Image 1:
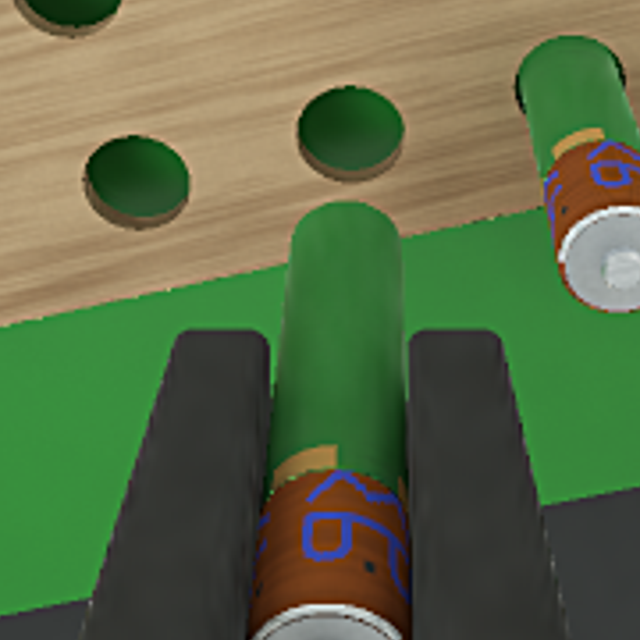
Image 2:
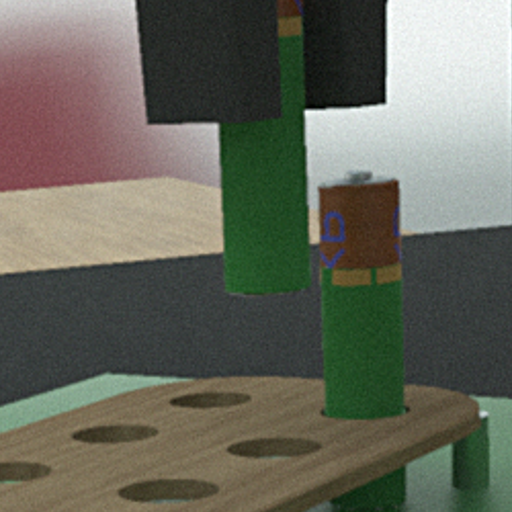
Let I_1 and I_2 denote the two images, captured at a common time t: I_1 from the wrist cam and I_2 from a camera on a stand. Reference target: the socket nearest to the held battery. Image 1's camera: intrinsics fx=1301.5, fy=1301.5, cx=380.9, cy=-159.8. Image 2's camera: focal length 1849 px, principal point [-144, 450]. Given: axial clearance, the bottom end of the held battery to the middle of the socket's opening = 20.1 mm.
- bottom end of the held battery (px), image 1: [346, 246]
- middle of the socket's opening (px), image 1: [350, 135]
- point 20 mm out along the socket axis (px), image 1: [345, 245]
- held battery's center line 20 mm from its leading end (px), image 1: [339, 398]
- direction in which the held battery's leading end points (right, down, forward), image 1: [0.00, -0.30, 0.95]
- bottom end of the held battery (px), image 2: [268, 290]
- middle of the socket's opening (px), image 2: [273, 447]
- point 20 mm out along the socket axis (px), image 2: [267, 291]
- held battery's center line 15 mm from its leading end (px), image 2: [263, 168]
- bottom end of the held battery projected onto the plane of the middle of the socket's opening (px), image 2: [274, 447]
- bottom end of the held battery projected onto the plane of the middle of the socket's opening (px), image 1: [350, 135]

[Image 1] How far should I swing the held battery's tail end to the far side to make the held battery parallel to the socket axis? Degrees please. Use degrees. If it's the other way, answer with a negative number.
0
